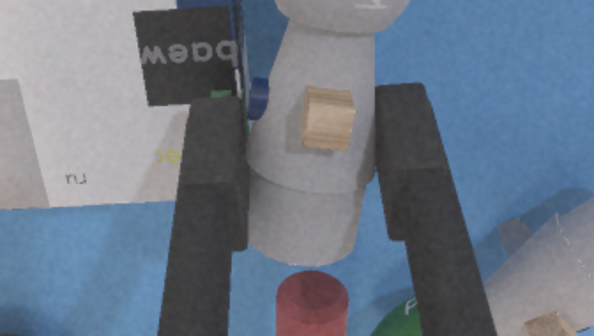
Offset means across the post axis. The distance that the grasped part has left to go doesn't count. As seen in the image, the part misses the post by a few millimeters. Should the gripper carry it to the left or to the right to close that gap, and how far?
To the right, 3.1 mm

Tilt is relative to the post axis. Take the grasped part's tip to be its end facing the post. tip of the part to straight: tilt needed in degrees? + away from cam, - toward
+8.1°

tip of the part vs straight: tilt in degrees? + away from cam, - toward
-8.1°

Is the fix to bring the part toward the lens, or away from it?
Toward the lens, 2.0 mm.

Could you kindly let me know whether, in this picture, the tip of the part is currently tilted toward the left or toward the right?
The tip is tilted toward the left.
